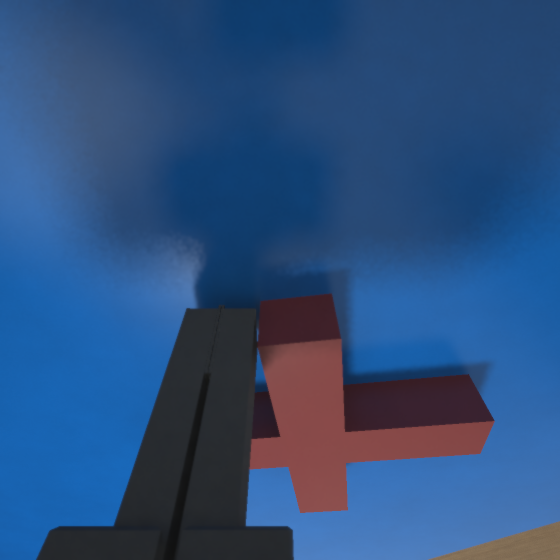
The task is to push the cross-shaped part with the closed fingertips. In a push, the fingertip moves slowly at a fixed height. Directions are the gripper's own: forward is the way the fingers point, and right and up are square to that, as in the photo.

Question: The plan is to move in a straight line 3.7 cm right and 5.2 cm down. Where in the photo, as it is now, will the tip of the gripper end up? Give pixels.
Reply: [312, 405]

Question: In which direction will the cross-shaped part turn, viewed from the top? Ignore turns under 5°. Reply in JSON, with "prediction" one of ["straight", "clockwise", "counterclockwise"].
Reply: {"prediction": "clockwise"}
